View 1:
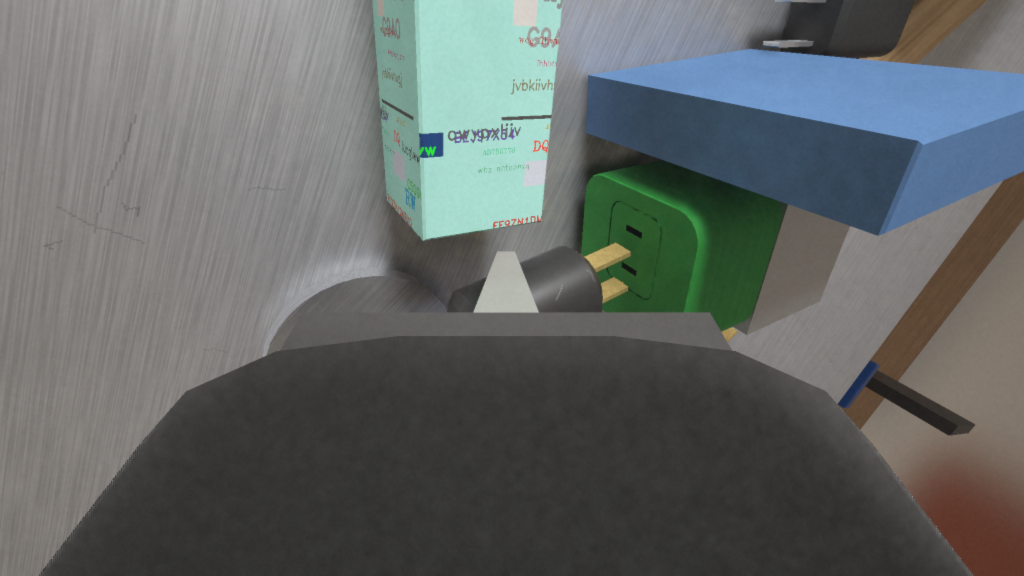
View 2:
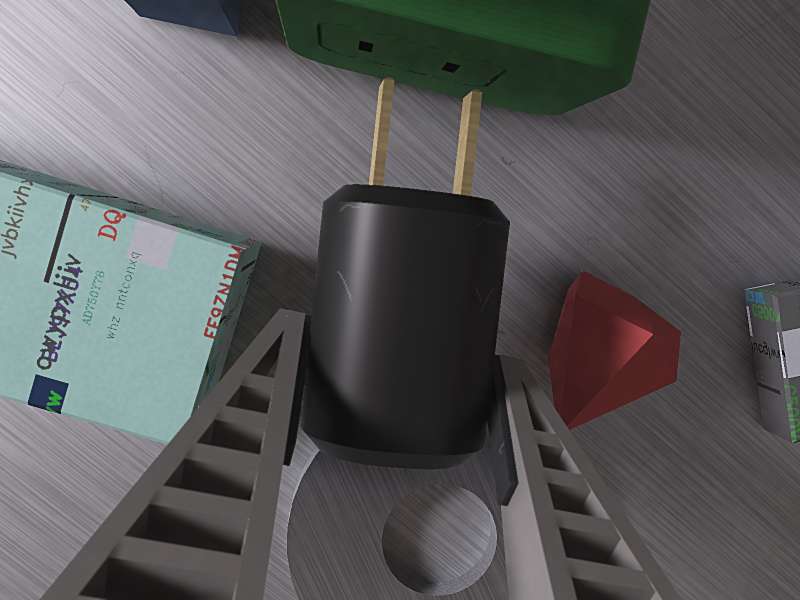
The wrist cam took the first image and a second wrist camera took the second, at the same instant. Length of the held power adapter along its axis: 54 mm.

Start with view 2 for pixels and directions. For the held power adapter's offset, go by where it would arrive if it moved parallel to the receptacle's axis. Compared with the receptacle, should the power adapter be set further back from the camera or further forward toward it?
Further back
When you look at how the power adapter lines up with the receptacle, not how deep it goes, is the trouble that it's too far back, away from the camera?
No
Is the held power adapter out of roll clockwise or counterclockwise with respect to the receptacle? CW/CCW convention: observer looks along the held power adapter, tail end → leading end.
clockwise
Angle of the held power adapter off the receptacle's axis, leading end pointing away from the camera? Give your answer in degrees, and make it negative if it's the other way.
+1.8
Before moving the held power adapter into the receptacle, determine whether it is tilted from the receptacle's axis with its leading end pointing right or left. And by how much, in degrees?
6.5 deg left
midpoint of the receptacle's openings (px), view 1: [631, 250]
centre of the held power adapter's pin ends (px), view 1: [622, 266]
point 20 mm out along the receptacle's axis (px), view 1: [576, 267]
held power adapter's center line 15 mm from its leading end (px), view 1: [583, 285]
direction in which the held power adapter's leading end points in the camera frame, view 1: [0.85, -0.38, 0.36]
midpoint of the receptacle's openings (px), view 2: [408, 57]
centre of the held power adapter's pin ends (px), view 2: [430, 87]
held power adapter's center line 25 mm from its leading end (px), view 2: [411, 258]
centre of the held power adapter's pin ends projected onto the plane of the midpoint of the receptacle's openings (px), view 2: [435, 62]
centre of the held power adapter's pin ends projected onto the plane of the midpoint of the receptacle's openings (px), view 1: [632, 263]
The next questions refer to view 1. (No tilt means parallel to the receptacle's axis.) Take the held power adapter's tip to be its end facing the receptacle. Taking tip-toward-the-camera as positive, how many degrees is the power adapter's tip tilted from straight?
2.1 degrees
